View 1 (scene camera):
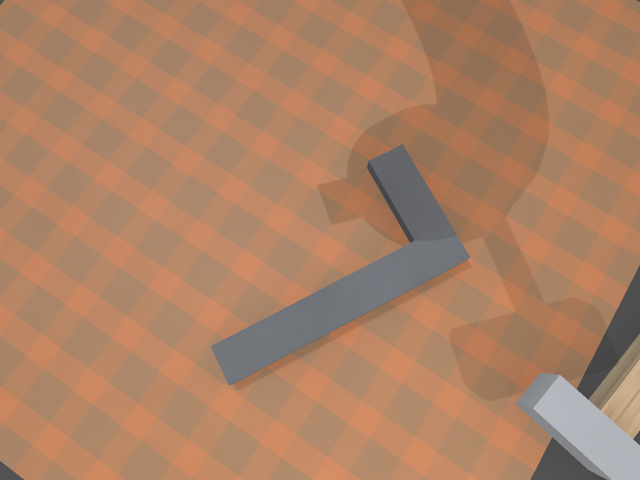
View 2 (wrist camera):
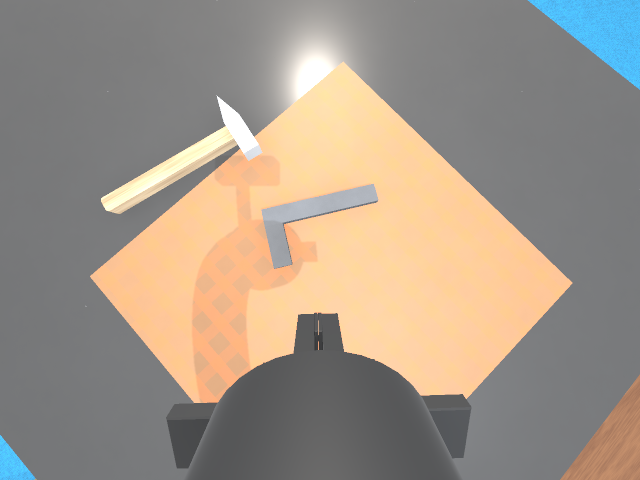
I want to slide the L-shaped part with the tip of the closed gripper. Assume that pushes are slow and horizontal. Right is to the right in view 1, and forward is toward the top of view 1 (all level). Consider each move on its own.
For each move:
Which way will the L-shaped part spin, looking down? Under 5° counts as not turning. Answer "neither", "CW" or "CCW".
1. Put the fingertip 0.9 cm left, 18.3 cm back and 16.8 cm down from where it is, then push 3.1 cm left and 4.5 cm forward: CW
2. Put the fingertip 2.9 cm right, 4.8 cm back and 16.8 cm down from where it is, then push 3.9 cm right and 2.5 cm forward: CW
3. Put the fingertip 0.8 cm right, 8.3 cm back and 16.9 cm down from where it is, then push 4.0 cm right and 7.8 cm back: CCW
